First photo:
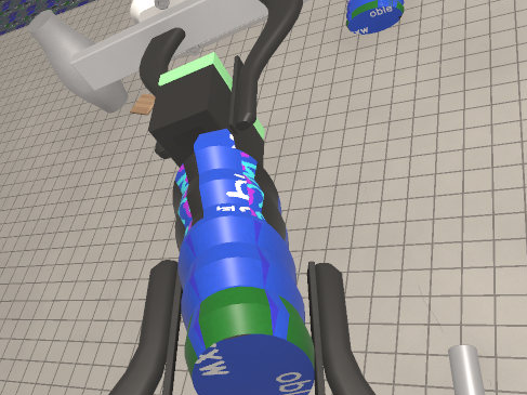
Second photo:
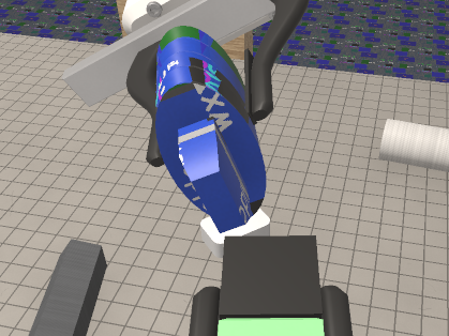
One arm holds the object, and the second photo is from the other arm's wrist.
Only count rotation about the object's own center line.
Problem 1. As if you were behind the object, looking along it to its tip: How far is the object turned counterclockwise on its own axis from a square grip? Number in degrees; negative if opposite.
9.9
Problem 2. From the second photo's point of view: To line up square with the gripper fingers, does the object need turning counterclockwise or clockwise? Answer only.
Counterclockwise
